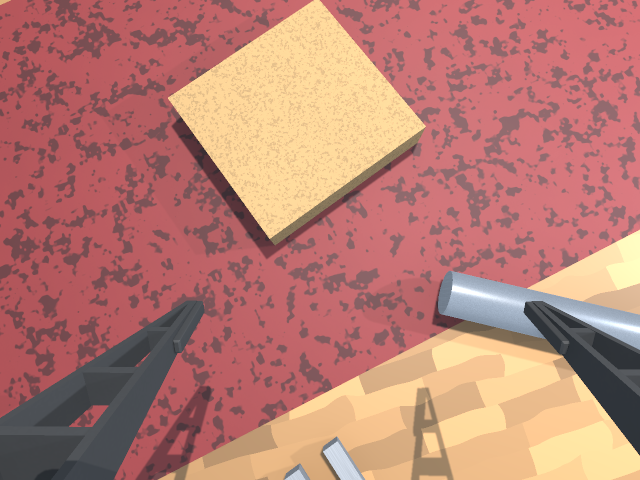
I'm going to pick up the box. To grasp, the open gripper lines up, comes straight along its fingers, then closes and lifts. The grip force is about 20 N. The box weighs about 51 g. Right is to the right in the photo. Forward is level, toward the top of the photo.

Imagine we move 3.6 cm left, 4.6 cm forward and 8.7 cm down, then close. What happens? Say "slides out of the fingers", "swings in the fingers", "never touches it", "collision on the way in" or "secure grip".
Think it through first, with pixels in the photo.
Open fingertips: (190, 221) and (373, 221)
Their height above the table: 0.9 cm
Way in: clear.
The fingers overlap it by 1.5 cm from their tips.
They meet a corner or a slope.
That's too steep for friction to hold.
Answer: slides out of the fingers

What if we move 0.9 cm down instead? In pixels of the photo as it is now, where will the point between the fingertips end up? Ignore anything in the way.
(360, 306)

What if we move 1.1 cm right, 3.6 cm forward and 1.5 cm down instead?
(388, 205)

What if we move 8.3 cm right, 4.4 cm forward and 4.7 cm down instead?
(543, 204)
